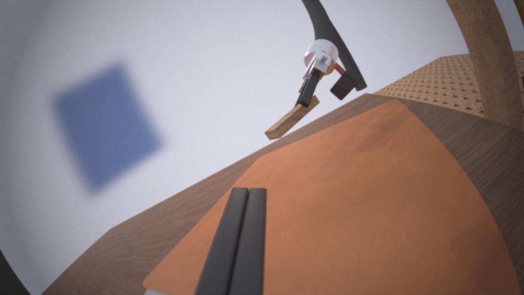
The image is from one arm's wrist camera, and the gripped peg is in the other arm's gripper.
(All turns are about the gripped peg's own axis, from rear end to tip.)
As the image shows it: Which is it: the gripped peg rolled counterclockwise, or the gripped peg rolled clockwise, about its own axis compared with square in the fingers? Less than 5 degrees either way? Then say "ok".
Clockwise
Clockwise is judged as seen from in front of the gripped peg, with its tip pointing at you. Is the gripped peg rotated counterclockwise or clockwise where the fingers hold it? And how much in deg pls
Clockwise, 20 degrees
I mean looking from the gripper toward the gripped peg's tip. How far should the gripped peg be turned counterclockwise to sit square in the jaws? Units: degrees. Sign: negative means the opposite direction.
-20
